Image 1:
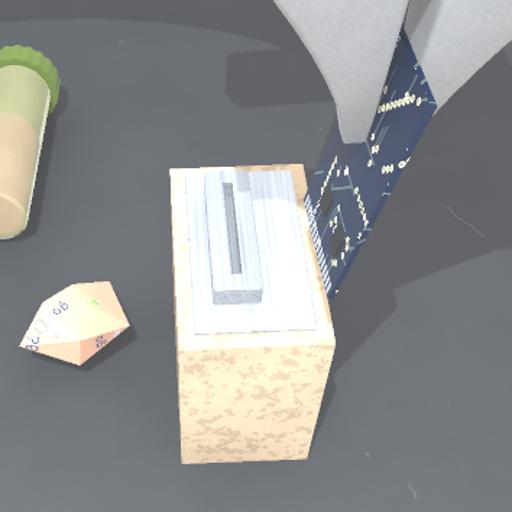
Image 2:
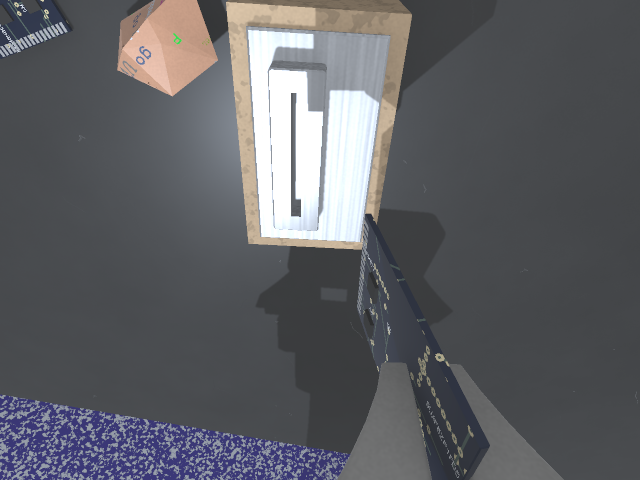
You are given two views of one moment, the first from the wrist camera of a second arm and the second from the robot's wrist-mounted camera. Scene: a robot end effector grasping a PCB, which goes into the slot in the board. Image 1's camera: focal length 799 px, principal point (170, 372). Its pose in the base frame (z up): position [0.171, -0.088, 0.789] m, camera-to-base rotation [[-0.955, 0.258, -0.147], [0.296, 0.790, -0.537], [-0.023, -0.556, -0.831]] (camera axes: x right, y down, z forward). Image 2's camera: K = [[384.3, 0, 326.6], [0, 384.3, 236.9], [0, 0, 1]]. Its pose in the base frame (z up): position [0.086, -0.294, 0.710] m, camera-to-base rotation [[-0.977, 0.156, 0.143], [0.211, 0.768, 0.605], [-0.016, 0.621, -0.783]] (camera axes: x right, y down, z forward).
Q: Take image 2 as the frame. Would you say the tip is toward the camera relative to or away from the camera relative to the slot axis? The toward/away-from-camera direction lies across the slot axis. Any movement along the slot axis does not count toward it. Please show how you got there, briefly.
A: Image 2: tip at (363, 265), slot at (296, 161)
Image 1: tip at (317, 247), slot at (232, 226)
Let g be the gap along the axis, d the offset away from image 2's camera, and s the offset to the right in image 2
s ≈ 19.4 mm
In image 2 it looks 25.4 mm out along the axis: 0.47 g + 0.87 d - 0.17 s = 25.4
In image 1 it looks -4.6 mm out along the axis: 0.7 g - 0.71 d + 0.12 s = -4.6
Solving: g = 15.2 mm, d = 24.8 mm
Answer: Away
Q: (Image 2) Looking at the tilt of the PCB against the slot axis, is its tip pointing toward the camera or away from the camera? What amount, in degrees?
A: Away, 1°
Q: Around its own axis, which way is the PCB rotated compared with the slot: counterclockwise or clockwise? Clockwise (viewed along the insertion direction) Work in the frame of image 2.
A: Counterclockwise
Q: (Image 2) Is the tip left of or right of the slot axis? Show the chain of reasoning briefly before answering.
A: Tip at (363, 265), slot at (296, 161)
Gap along the axis ≈ 15.2 mm
Pushed straight in, it lands at (360, 232)
Its miss has a component of 64.7 px right
Scale that way ≈ 3.34 px/mm
Offset = 64.7 / 3.34 = 19.4 mm
Answer: Right
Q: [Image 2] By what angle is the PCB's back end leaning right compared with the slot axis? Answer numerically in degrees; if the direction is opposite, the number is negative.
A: 12
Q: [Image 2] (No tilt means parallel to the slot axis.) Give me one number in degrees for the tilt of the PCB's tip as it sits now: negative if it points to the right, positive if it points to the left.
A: +12°
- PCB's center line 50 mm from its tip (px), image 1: (393, 88)
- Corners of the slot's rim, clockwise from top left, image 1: (222, 182), (232, 182), (242, 273), (231, 274)
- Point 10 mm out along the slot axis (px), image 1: (233, 201)
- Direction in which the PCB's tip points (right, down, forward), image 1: [-0.19, 0.57, 0.80]
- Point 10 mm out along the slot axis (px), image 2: (293, 179)
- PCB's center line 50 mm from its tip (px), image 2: (434, 440)
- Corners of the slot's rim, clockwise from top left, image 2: (290, 92), (302, 93), (300, 216), (291, 216)
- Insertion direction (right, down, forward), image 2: [0.02, -0.62, 0.78]
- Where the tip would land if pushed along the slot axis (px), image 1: (310, 284)
